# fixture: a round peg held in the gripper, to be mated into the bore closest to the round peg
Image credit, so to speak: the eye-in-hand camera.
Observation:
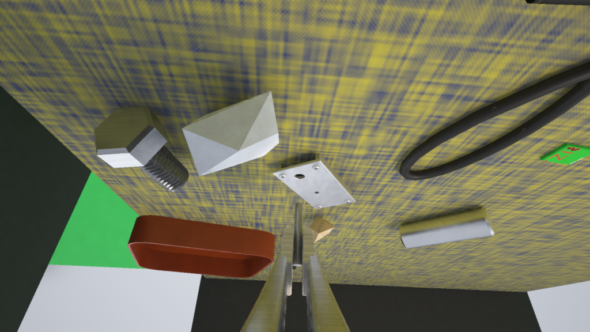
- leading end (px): (298, 204)
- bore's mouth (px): (299, 176)
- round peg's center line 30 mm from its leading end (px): (297, 250)
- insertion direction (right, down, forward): [0.03, -0.85, 0.52]
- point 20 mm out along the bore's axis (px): (298, 202)
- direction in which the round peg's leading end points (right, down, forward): [0.03, -0.85, 0.52]
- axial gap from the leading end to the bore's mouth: 23 mm
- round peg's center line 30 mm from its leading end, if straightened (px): (297, 250)
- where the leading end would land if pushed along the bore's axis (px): (299, 174)
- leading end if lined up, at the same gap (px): (298, 206)

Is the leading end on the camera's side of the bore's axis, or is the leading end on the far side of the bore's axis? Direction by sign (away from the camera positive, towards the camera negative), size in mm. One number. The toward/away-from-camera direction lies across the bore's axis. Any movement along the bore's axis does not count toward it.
-3

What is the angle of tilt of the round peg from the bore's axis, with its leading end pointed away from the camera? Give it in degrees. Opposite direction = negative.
0

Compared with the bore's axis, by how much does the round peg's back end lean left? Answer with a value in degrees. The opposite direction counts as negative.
0
